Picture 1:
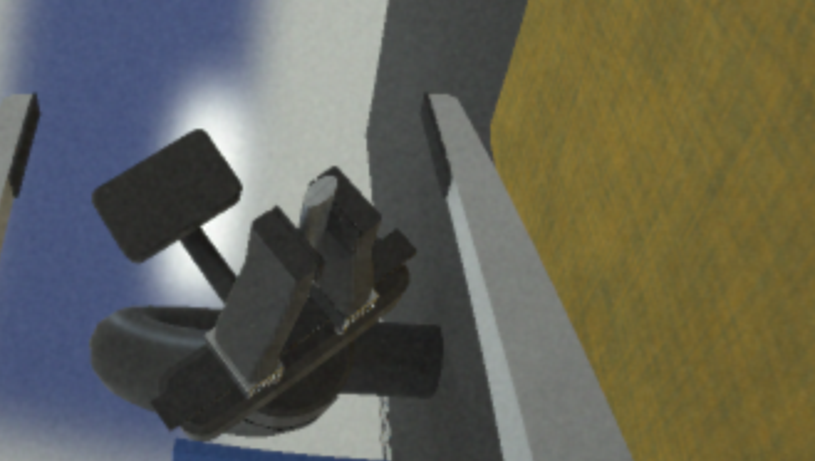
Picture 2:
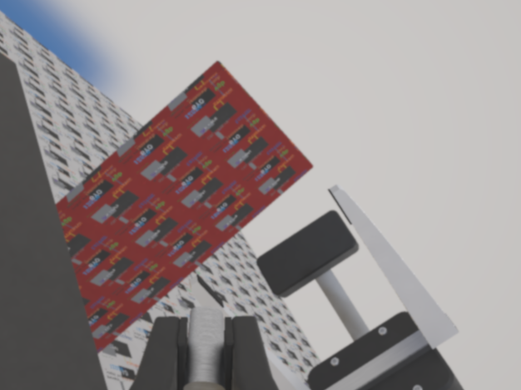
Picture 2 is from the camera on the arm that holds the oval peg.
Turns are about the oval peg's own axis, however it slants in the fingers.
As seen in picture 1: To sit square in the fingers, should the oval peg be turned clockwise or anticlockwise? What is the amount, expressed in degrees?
clockwise, 7 degrees
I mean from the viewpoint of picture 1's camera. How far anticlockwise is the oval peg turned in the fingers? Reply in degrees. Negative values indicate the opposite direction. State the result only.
7
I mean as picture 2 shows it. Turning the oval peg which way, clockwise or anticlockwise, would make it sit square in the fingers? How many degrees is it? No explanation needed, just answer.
anticlockwise, 7 degrees
